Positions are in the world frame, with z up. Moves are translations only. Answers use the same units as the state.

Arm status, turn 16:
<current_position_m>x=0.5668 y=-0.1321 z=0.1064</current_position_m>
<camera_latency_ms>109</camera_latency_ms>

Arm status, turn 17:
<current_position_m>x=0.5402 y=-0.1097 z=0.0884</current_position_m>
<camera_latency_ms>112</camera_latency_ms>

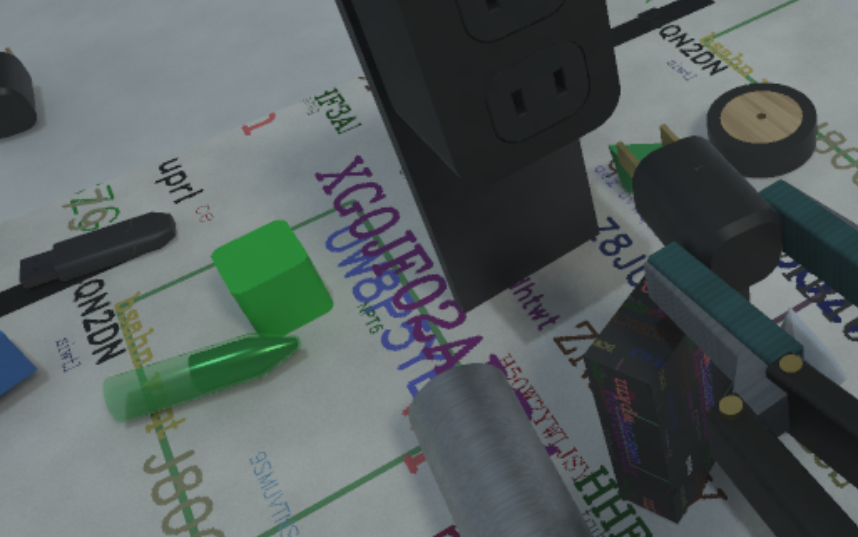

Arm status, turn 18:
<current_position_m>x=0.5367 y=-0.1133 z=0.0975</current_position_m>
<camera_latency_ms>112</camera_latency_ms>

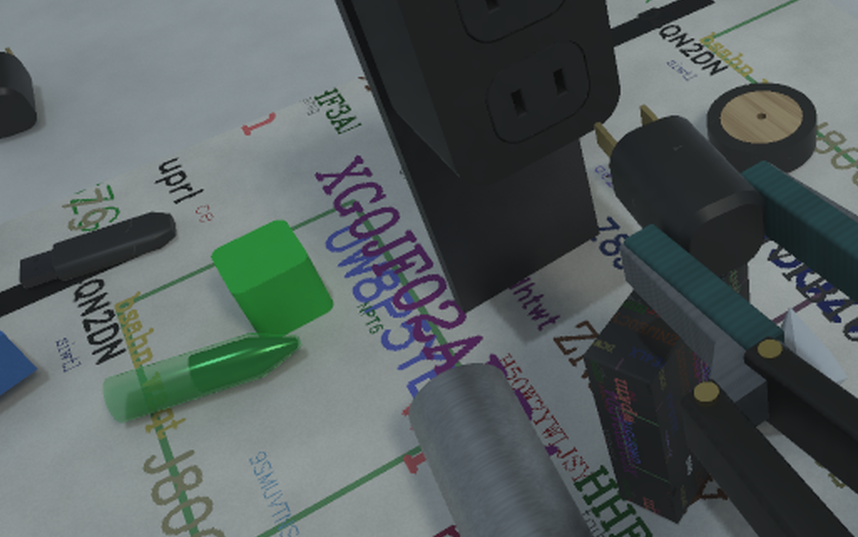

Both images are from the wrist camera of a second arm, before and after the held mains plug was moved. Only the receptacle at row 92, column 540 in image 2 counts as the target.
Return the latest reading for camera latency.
112 ms

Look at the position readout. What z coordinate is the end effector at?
0.0975 m

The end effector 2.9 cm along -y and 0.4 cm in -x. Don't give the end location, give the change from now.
x=-0.0040 y=-0.0290 z=0.0000
